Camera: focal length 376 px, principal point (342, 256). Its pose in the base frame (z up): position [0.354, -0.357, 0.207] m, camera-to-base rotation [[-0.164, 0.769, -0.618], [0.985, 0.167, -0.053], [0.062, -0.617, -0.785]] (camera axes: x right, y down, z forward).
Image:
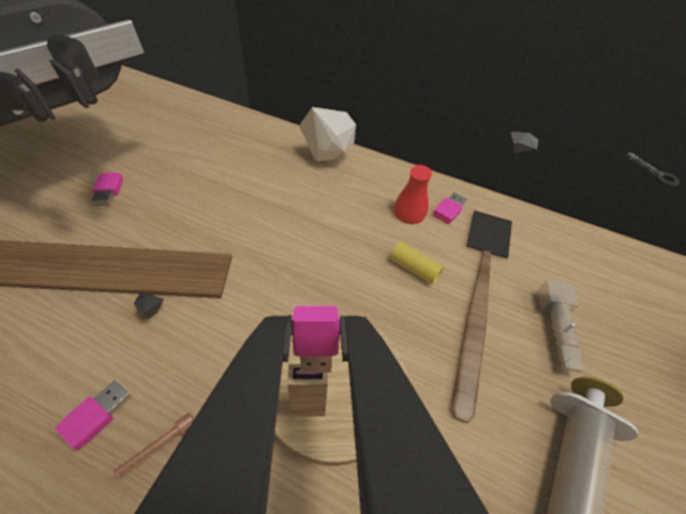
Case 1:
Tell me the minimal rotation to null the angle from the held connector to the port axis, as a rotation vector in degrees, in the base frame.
[-4, 13, 0]
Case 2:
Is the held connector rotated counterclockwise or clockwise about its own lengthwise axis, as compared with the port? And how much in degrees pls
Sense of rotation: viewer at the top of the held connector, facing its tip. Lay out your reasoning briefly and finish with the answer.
Across its tip, its midline runs from (300, 368) to (331, 367)
Matched to the port, that would run from (300, 368) to (331, 367)
So it's rolled about 0°
So: 0 degrees
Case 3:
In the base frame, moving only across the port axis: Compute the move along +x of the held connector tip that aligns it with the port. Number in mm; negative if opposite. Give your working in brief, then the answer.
Move right ≈ -3.3 mm, along [-0.22, 0.98, 0.00]
Move farther from the camera ≈ 1.7 mm, along [-0.98, -0.22, 0.00]
x: -3.3 × -0.22 + 1.7 × -0.98 = -0.9 mm
So: -0.9
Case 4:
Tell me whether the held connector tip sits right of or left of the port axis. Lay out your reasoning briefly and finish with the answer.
Tip at (316, 368), port at (307, 373)
Gap along the axis ≈ 9.5 mm
Pushed straight in, it lands at (316, 377)
Its miss has a component of 8.2 px right
Scale that way ≈ 2.46 px/mm
Offset = 8.2 / 2.46 = 3.3 mm
So: Right
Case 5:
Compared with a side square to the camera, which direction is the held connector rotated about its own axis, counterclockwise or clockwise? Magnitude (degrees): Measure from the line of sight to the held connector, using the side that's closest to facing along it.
1 degree clockwise
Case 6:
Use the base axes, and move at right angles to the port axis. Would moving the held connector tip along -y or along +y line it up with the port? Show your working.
Move right ≈ -3.3 mm, along [-0.22, 0.98, 0.00]
Move farther from the camera ≈ 1.7 mm, along [-0.98, -0.22, 0.00]
y: -3.3 × 0.98 + 1.7 × -0.22 = -3.6 mm
So: -y
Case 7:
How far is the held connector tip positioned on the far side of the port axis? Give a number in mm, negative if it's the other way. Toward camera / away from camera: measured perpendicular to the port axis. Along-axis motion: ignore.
-1.7
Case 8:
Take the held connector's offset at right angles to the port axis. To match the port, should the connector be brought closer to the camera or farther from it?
Farther
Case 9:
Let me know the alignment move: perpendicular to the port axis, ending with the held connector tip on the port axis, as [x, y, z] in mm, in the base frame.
[-0.9, -3.6, 0.0]
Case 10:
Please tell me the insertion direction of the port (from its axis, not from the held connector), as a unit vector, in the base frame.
[0.00, 0.00, -1.00]
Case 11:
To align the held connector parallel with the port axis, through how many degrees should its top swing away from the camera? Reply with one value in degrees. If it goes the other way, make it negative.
-14
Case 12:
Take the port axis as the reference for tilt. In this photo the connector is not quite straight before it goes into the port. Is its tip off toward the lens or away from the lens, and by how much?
Toward the lens, 14°
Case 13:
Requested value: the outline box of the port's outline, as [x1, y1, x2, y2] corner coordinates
[292, 367, 323, 379]
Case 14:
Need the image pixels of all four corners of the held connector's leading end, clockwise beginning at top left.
(300, 363), (331, 363), (331, 372), (300, 373)
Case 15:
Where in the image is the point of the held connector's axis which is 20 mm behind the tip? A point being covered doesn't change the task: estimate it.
(315, 334)
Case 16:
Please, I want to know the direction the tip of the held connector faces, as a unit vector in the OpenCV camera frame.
[-0.04, 0.79, 0.62]
